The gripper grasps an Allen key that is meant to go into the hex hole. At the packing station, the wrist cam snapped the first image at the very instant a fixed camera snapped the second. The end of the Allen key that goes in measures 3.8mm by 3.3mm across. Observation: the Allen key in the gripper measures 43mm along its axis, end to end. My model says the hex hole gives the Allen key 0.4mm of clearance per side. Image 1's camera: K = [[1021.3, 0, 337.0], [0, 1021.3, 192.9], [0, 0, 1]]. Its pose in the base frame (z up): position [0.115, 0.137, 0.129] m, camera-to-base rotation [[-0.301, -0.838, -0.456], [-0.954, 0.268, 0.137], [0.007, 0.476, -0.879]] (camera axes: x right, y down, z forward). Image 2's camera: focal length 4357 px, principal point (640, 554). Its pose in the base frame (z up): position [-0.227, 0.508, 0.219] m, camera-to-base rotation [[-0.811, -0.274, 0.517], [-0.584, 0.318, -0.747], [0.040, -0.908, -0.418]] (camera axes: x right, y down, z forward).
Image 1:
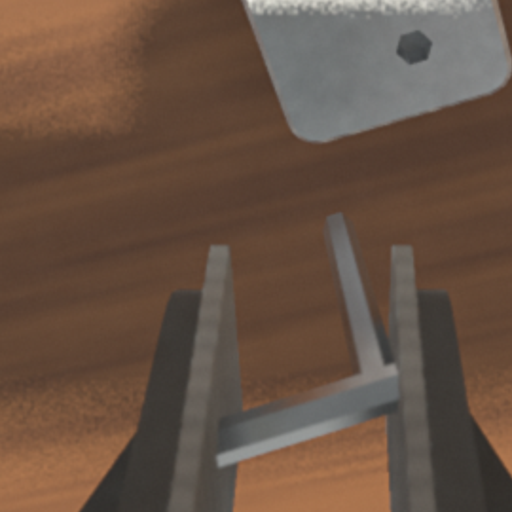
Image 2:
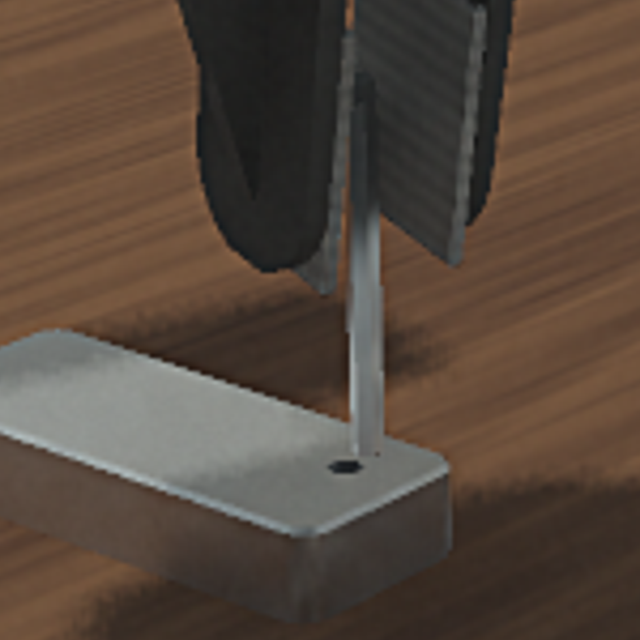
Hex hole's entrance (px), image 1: (414, 47)
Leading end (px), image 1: (337, 225)
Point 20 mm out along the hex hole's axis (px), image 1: (428, 115)
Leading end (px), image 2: (368, 454)
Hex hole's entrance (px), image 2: (345, 467)
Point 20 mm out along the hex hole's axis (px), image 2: (347, 309)
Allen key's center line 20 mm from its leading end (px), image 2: (364, 279)
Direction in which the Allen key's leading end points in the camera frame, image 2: [0.01, 0.97, 0.23]
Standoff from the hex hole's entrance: 11 mm
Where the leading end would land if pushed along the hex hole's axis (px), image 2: (367, 540)
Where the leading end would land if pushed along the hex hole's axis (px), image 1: (337, 184)
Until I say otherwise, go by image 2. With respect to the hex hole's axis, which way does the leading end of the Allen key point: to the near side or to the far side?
Near side
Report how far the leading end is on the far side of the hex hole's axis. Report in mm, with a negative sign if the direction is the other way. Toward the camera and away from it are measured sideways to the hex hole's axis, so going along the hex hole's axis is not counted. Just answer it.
-21
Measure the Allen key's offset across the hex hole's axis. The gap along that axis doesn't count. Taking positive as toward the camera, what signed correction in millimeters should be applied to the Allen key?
-21 mm
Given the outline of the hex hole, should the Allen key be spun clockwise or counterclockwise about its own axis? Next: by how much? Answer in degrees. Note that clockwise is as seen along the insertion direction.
1.2° counterclockwise
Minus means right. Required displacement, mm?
3 mm
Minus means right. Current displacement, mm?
-3 mm
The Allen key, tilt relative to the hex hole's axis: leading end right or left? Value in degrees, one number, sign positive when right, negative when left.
2.3
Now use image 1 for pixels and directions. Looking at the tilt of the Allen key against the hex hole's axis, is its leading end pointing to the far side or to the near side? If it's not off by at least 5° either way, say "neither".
Far side
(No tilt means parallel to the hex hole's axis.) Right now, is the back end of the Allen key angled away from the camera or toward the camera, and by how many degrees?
Toward the camera, 10.3 degrees
